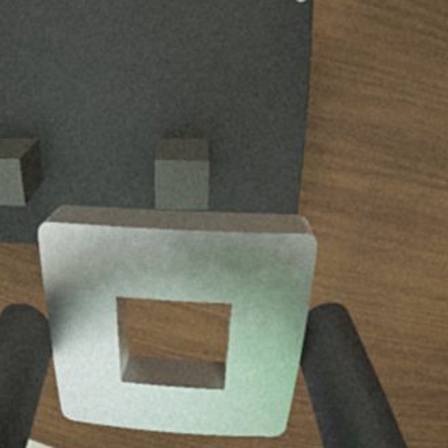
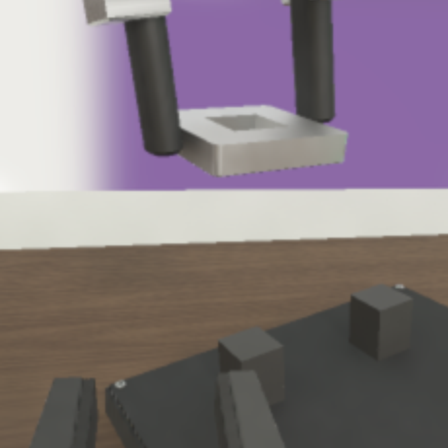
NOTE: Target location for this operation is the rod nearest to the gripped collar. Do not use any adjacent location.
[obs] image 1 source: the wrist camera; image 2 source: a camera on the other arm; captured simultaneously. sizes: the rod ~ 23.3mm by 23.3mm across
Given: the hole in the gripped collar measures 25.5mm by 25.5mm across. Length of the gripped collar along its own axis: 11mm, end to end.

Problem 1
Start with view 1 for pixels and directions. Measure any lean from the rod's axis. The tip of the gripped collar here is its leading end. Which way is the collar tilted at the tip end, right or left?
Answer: Right
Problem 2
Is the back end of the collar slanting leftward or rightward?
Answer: It slants leftward.
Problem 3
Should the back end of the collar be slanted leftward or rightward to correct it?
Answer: It should be slanted rightward.
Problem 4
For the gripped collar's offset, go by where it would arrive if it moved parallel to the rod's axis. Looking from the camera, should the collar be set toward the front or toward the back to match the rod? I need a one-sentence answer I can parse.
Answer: It should be set toward the back.
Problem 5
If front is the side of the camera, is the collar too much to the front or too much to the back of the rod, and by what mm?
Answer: Too much to the front, 3.8 mm.
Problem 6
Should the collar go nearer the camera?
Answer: No
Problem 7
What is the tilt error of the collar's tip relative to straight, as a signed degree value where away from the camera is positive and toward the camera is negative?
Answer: +6°
